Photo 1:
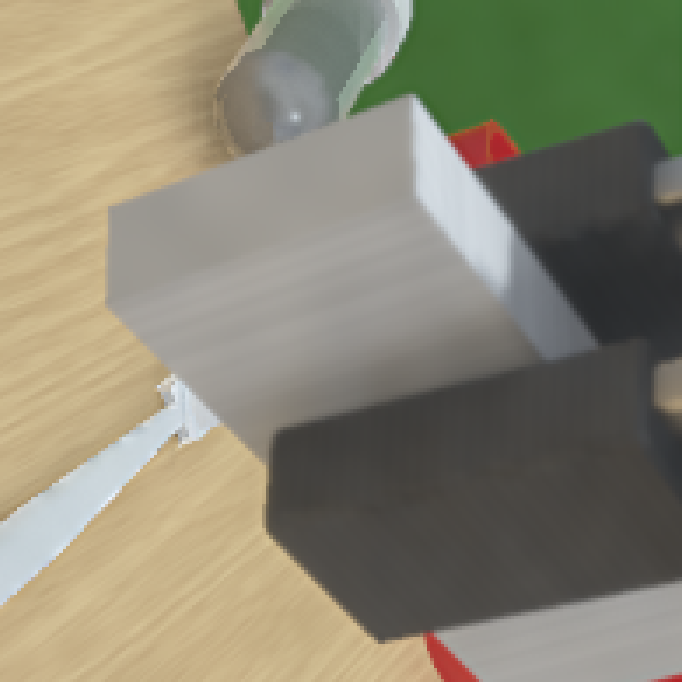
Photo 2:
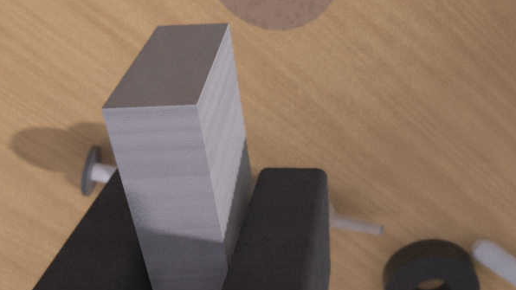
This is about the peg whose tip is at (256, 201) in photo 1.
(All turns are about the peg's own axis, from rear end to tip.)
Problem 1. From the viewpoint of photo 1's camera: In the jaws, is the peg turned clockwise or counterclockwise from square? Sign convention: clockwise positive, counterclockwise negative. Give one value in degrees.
-4
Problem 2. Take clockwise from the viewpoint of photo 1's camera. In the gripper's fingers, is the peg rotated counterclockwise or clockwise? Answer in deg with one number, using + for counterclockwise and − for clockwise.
4
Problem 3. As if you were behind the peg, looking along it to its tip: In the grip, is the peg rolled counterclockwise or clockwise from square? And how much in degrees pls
4° clockwise
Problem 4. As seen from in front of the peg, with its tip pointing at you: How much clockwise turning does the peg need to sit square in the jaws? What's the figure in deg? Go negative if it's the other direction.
4
